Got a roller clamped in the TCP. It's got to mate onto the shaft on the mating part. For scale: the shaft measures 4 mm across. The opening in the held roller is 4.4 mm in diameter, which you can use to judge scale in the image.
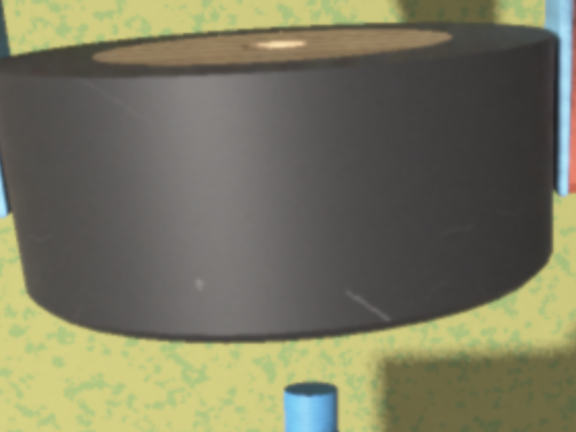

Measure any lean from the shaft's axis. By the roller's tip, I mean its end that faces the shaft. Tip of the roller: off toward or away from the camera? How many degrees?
Away, 4°
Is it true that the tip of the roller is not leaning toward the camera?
Yes
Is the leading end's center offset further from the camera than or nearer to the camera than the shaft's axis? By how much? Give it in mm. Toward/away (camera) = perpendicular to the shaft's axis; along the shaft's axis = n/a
0 mm
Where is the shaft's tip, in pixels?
(310, 388)
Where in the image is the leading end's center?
(293, 267)
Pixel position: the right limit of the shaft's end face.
(338, 388)
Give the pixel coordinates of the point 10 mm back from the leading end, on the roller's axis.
(280, 122)
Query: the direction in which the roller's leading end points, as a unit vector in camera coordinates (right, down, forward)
[0.05, 0.91, 0.42]
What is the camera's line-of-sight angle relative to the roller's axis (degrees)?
76°
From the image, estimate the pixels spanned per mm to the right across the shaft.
13.5
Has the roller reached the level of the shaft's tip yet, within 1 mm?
No
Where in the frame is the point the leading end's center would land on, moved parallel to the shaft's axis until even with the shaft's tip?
(297, 388)
